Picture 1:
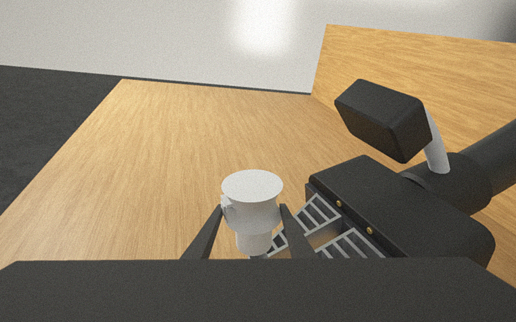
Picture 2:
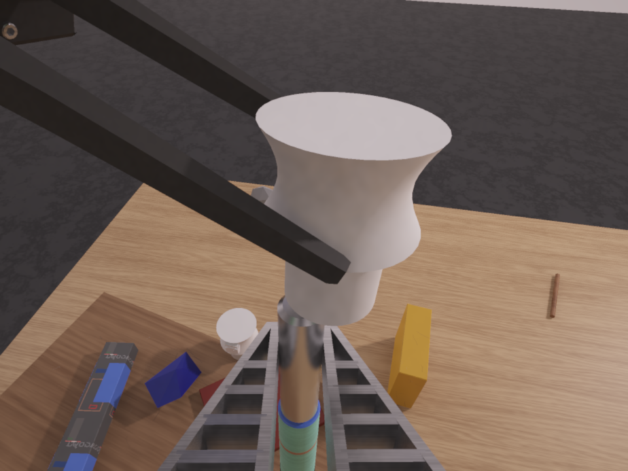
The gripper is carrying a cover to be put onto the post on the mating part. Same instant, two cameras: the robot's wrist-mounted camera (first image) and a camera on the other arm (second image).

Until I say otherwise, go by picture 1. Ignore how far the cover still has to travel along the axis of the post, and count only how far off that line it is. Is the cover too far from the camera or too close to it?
Too far from the camera, by 7 mm.

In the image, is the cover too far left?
Yes

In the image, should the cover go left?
No
